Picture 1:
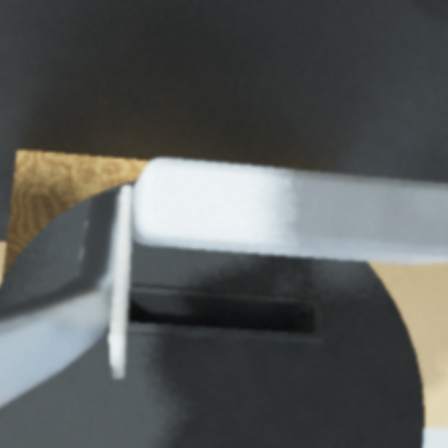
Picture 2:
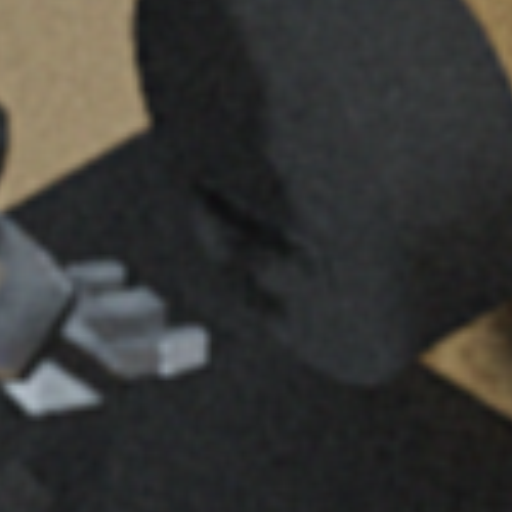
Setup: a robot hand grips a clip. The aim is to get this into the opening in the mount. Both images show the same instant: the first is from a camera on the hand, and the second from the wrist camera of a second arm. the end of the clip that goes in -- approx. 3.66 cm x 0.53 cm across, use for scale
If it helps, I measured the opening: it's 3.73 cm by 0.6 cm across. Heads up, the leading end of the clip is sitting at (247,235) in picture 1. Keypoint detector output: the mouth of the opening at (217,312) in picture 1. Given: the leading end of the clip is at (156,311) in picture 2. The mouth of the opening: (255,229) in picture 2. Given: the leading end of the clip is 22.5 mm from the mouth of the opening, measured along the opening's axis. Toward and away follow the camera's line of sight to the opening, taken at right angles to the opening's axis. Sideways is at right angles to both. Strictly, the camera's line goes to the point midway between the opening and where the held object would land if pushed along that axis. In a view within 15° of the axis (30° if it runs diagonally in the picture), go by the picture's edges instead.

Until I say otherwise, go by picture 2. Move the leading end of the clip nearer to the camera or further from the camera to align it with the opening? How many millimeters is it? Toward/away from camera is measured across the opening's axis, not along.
2.8 mm nearer
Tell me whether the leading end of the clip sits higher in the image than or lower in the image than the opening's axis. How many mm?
4.0 mm lower
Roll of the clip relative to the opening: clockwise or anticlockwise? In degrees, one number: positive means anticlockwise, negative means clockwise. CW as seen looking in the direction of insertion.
0
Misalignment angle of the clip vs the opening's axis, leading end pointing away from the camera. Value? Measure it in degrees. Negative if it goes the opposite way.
12
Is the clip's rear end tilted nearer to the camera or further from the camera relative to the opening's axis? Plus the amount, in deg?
12 deg nearer
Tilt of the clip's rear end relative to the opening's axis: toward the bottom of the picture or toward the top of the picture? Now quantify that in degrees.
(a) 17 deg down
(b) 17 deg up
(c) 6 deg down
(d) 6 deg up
b
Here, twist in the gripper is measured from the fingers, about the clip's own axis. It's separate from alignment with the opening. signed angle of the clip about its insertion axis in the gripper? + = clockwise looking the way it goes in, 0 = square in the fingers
+3°
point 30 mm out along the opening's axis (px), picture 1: (262,243)
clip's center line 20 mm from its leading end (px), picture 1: (288,221)
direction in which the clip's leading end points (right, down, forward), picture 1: [-0.11, 0.07, 0.99]
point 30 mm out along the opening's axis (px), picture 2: (112,308)
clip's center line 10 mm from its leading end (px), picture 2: (105,319)
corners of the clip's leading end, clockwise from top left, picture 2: (112,262), (206,335), (204,364), (111,289)
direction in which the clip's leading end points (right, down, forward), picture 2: [0.74, -0.07, 0.67]
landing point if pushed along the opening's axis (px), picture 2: (260,252)
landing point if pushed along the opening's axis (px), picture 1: (217,287)
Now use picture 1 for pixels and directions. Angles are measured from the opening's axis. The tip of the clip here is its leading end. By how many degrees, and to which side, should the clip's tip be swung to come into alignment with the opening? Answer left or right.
11 degrees, right
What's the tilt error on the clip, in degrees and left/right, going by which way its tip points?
11° left
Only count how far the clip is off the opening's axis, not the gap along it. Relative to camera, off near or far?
Far
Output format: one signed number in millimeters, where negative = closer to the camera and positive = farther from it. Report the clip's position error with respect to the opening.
4.3
